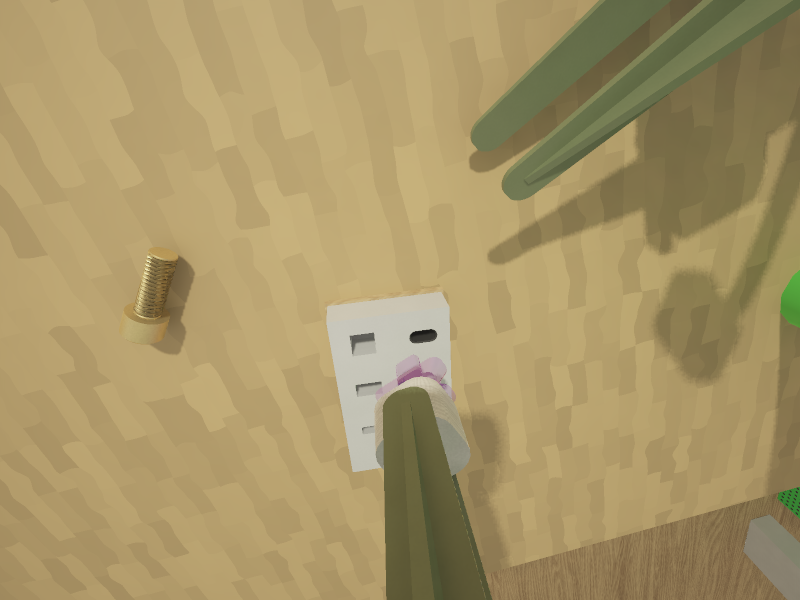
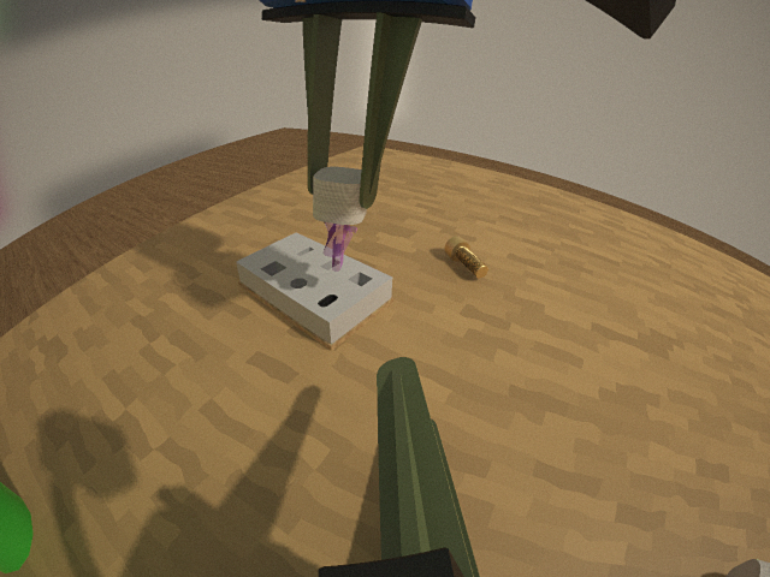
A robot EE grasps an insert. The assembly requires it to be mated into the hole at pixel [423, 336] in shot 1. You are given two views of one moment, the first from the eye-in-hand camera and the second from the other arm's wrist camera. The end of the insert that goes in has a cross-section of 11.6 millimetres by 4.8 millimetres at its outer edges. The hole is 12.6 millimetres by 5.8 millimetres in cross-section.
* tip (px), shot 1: (407, 362)
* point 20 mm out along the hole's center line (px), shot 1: (431, 359)
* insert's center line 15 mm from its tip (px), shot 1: (410, 382)
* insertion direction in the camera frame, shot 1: [-0.12, -0.42, 0.90]
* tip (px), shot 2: (337, 266)
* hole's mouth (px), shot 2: (327, 300)
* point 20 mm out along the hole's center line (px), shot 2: (326, 272)
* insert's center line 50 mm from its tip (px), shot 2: (341, 184)
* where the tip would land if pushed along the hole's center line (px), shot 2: (338, 291)
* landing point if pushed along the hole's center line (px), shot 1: (401, 342)
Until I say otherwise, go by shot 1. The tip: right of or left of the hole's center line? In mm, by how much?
left, 10.8 mm
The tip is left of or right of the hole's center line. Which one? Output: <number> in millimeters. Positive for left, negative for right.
10.8
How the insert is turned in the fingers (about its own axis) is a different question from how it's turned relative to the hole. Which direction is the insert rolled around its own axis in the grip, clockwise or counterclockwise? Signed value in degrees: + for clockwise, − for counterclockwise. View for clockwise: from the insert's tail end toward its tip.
-17
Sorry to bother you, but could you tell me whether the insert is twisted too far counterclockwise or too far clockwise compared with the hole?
Counterclockwise
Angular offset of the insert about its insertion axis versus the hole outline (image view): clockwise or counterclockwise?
counterclockwise
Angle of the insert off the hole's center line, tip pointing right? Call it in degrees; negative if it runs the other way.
2
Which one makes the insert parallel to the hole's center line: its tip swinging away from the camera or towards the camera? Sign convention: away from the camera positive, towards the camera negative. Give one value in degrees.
-3
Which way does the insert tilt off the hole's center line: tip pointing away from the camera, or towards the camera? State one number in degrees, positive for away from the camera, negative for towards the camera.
3
